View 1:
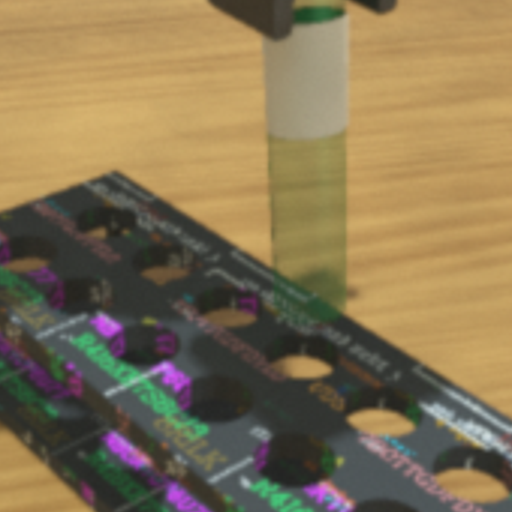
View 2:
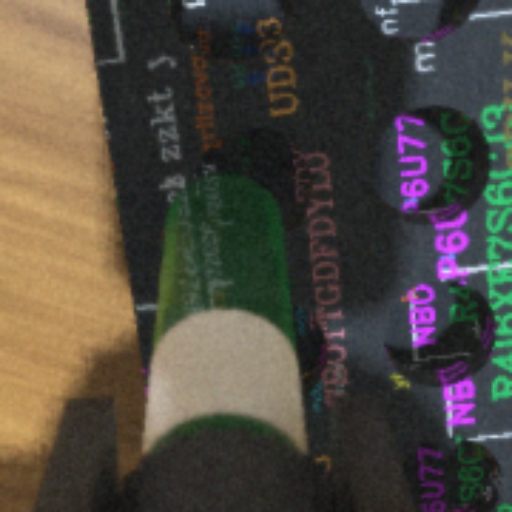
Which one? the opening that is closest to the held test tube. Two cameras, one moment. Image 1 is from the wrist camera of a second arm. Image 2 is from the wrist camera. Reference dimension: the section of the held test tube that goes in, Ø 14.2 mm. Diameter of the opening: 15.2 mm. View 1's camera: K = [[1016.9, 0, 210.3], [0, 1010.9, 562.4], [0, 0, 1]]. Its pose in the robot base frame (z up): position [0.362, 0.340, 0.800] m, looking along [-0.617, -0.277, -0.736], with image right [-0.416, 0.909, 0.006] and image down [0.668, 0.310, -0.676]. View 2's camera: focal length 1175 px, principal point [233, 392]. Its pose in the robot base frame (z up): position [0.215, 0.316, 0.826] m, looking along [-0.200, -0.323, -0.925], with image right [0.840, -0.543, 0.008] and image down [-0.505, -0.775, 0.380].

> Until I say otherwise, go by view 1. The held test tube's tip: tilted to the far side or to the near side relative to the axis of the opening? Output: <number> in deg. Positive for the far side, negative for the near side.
-7
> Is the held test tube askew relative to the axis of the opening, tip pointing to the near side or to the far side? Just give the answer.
near side
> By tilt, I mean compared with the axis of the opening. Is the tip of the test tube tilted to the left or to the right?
The tip is tilted to the right.
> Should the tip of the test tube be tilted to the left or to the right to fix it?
The tip should be tilted to the left.
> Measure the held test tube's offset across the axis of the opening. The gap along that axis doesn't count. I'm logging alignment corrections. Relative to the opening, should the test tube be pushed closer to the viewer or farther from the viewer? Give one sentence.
It should be pushed closer to the viewer.
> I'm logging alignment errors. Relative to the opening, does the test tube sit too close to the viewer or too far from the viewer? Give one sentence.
It sits too far from the viewer.
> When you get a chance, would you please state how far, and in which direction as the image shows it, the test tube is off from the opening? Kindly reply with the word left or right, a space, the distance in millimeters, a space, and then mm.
right 1.0 mm
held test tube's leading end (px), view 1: [310, 311]
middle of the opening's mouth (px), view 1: [301, 354]
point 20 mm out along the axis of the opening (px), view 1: [309, 266]
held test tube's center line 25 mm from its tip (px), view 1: [307, 185]
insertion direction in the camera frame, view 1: [-0.01, 0.68, 0.74]
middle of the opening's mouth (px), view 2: [252, 187]
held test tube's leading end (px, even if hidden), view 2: [224, 224]
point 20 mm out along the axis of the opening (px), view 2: [257, 227]
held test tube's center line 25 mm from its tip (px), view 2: [224, 322]
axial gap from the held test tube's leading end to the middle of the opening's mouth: 0.72 cm
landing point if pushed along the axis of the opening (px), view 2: [224, 210]
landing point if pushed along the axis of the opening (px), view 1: [308, 341]
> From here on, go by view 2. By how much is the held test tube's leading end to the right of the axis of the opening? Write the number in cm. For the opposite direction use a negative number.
-0.37
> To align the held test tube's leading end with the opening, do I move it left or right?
right
